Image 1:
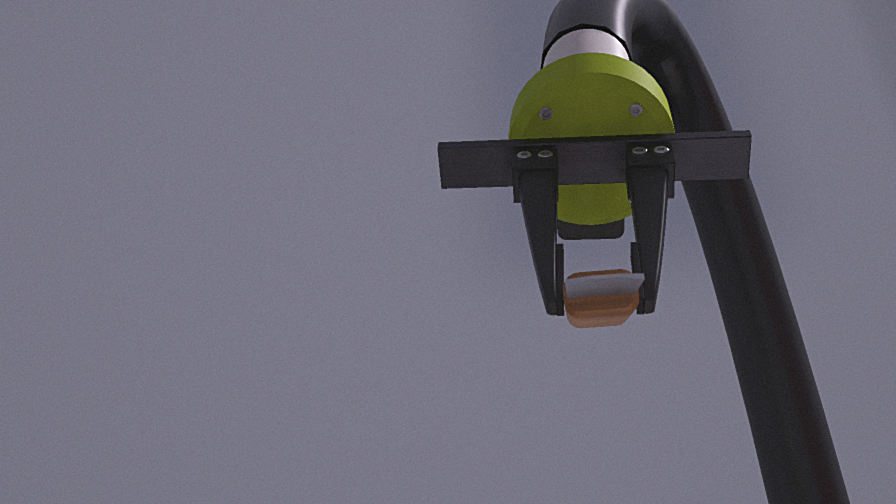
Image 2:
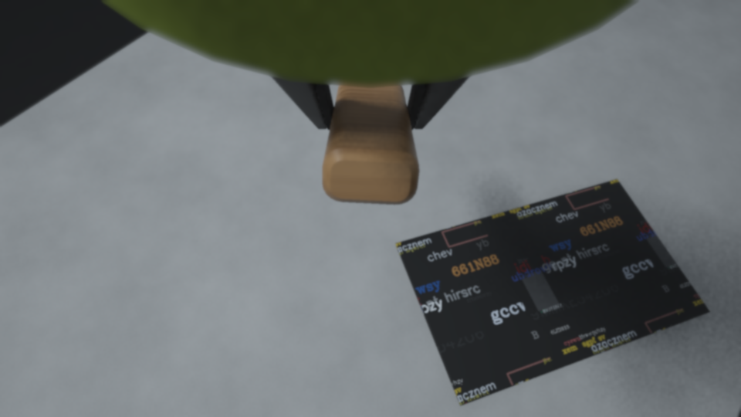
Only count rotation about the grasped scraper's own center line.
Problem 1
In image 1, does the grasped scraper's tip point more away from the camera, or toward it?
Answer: Toward

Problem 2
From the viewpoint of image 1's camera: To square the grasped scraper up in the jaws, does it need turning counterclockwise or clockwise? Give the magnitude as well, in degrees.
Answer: Clockwise, 3°

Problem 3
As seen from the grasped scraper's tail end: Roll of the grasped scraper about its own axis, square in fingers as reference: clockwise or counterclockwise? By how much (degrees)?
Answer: Clockwise, 3°

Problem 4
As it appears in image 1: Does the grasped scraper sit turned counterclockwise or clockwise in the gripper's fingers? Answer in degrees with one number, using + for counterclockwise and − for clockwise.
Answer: 3
